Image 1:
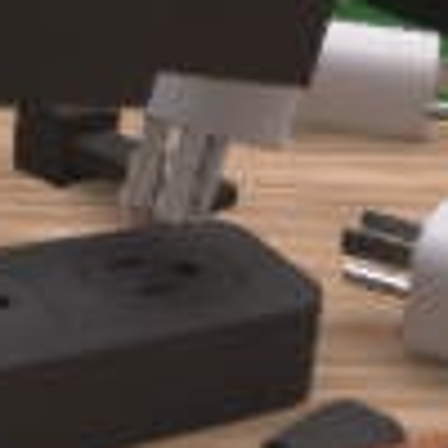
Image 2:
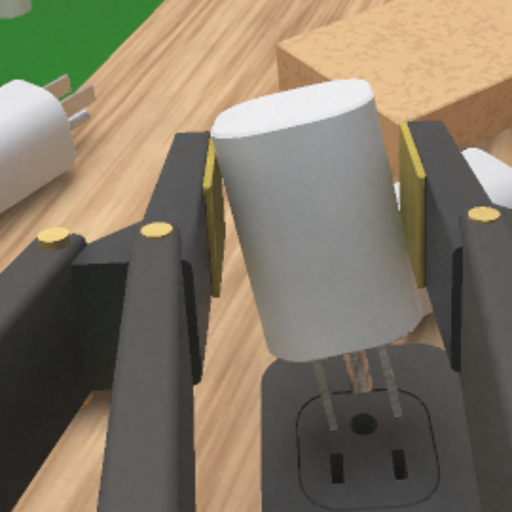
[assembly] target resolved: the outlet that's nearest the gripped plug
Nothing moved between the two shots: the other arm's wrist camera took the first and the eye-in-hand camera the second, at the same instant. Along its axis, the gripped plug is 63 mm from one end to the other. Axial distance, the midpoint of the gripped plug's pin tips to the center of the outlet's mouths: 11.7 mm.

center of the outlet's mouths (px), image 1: (161, 273)
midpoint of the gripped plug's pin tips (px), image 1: (169, 219)
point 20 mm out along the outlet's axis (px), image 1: (169, 181)
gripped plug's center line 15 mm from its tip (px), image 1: (191, 147)
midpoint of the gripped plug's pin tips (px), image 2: (364, 404)
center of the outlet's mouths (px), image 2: (366, 446)
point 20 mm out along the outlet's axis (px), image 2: (363, 378)
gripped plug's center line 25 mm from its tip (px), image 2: (336, 291)
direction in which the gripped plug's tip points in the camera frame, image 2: [0.23, 0.94, 0.23]
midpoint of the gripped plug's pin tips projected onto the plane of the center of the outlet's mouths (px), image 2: (365, 442)
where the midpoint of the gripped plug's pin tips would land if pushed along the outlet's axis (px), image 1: (164, 272)
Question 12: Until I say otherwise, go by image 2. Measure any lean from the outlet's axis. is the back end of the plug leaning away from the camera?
yes
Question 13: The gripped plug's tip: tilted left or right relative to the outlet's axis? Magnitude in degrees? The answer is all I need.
11° right
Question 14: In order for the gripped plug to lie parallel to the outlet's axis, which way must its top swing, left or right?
right
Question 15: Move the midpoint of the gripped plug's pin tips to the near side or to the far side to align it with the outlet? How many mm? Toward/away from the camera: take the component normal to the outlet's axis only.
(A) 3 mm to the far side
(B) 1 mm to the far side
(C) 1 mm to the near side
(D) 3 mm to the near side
C
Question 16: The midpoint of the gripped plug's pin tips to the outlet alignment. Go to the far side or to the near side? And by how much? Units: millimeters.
1 mm to the near side
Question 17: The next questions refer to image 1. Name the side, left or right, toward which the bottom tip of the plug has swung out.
left
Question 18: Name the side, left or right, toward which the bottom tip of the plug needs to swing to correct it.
right
